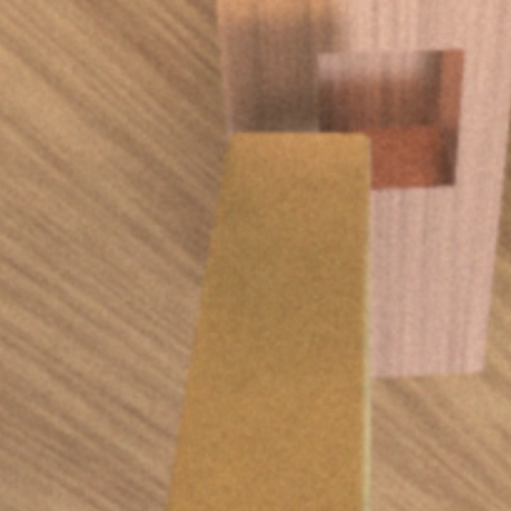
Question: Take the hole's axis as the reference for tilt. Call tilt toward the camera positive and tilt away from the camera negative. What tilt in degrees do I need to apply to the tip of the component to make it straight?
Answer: +2°
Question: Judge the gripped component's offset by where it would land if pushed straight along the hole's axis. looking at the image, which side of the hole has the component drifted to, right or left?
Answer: left
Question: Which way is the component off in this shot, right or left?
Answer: It's off to the left.
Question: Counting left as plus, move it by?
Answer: -14.9 mm
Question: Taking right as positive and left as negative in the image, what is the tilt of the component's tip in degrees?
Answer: 5°
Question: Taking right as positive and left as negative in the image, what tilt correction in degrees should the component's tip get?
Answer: -5°
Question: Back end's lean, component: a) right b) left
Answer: b
